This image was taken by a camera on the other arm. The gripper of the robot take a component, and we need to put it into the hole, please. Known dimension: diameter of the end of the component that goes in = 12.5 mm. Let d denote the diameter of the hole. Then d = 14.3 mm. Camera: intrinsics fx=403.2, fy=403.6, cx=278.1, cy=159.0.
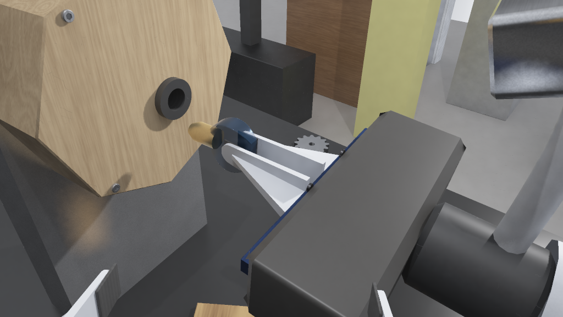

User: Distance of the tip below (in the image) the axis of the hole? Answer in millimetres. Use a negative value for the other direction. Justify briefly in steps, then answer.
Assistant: Tip at (192, 128), hole at (176, 99)
Gap along the axis ≈ 14.6 mm
Pushed straight in, it lands at (175, 122)
Its miss has a component of 21.4 px toward the bottom of the picture
Scale that way ≈ 1.6 px/mm
Offset = 21.4 / 1.6 = 13.4 mm
Answer: +13.4
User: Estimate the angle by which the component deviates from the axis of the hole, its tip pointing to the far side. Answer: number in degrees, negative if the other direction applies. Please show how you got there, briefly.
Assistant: If it were straight, the component would be seen about 50° from end-on
It's seen about 57° from end-on
Its back end leans 57 - 50 = 7° to the far side, so its tip points to the near side
Answer: -7
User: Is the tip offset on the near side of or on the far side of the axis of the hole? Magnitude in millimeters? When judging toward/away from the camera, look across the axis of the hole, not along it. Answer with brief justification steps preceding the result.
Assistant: Tip at (192, 128), hole at (176, 99)
Gap along the axis ≈ 14.6 mm
Pushed straight in, it lands at (175, 122)
Its miss has a component of 6.4 px to the far side
Scale that way ≈ 1.13 px/mm
Offset = 6.4 / 1.13 = 5.7 mm
Answer: 5.7 mm to the far side
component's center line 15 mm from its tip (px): (211, 136)
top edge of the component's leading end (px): (194, 123)
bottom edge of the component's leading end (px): (189, 134)
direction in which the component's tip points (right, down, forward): [-0.87, -0.35, 0.34]
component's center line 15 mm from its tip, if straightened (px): (210, 136)
